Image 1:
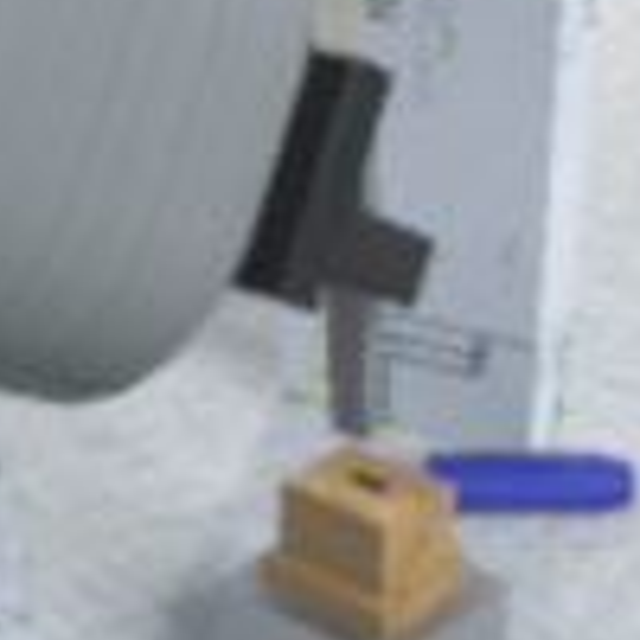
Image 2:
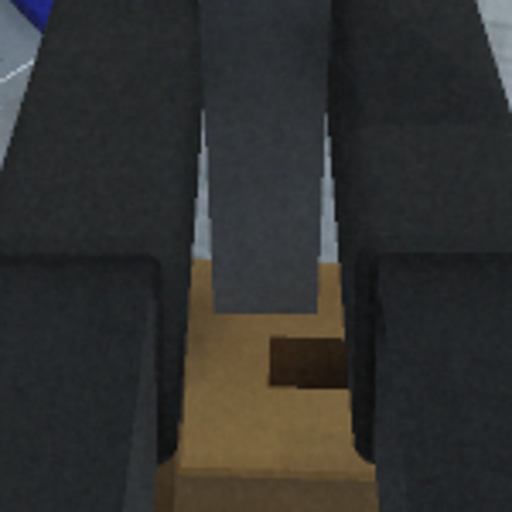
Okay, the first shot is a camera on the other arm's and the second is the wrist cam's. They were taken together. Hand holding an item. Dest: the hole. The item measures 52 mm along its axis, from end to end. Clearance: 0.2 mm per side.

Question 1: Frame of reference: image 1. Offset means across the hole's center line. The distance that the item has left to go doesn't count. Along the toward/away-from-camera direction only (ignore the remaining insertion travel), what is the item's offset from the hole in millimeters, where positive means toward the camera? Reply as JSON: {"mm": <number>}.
{"mm": -4.5}
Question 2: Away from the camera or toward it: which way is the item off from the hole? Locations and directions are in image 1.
away
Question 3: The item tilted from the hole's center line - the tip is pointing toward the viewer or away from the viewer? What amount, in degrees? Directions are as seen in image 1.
Toward, 1°
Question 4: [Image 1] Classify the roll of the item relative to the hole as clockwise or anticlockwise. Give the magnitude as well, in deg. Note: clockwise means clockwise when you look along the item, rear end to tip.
Anticlockwise, 1°
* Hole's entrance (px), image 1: [366, 482]
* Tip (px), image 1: [354, 431]
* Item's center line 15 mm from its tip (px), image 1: [353, 341]
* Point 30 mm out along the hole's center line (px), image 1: [372, 300]
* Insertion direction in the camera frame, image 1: [-0.01, 0.86, 0.51]
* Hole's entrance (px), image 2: [321, 363]
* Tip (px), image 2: [265, 291]
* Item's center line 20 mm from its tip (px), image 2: [265, 134]
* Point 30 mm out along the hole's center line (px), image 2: [354, 130]
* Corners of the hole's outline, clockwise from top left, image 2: [269, 336], [373, 339], [375, 390], [268, 387]
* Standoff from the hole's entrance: 6.1 mm
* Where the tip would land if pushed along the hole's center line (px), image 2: [261, 332]
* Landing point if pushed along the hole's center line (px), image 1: [353, 466]
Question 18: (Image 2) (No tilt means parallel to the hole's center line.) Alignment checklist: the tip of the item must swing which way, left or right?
left
